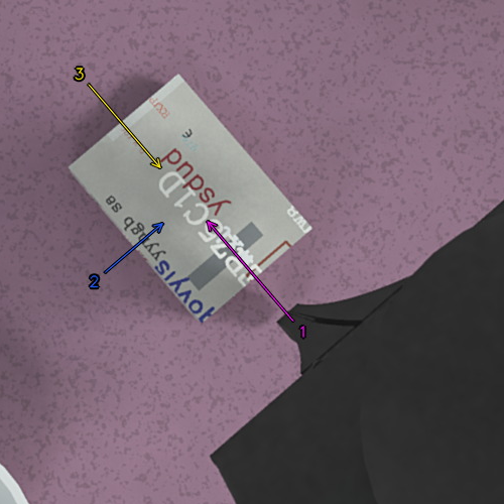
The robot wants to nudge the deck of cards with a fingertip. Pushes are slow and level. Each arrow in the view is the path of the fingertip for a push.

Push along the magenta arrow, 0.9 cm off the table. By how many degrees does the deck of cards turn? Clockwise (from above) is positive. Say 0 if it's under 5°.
0
